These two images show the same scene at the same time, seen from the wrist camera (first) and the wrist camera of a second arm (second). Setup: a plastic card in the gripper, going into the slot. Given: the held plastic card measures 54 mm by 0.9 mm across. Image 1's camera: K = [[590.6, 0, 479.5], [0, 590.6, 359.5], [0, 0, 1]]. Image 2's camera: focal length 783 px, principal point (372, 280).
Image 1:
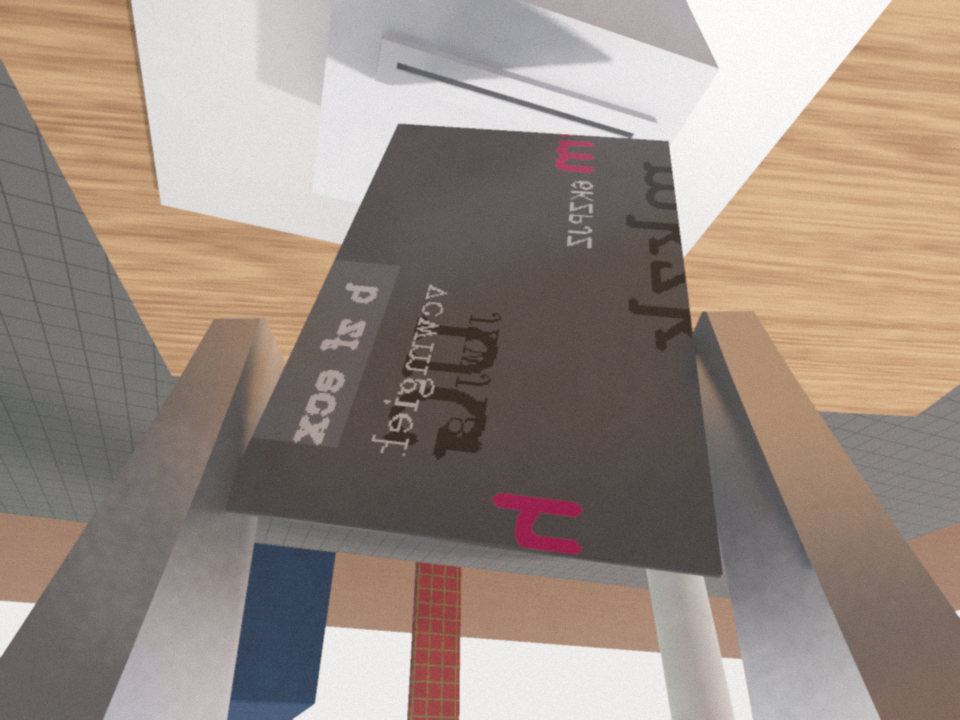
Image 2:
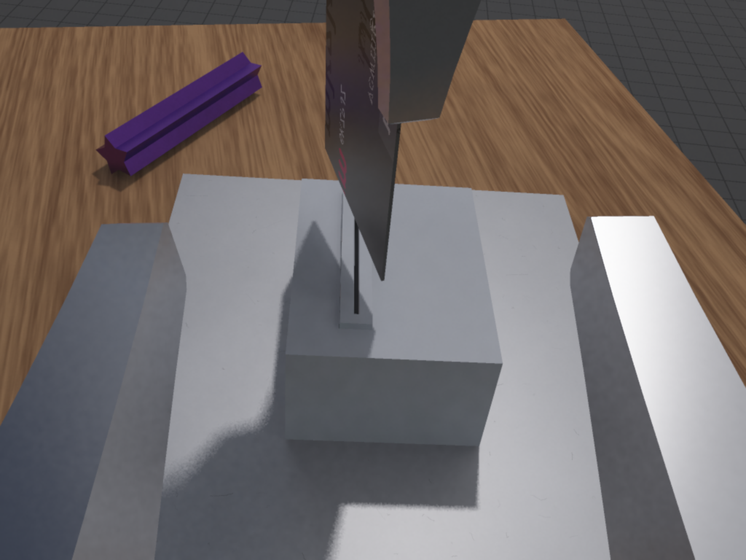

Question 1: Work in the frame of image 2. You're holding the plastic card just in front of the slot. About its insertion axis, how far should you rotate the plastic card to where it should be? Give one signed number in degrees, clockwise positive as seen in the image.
+18.3°
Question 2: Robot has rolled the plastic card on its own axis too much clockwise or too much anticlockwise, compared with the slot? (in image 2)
anticlockwise
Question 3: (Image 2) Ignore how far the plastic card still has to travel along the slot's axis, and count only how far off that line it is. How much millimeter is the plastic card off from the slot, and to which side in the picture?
2.1 mm to the left
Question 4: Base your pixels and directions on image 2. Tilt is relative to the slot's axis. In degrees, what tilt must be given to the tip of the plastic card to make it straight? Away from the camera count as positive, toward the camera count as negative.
-9.5°
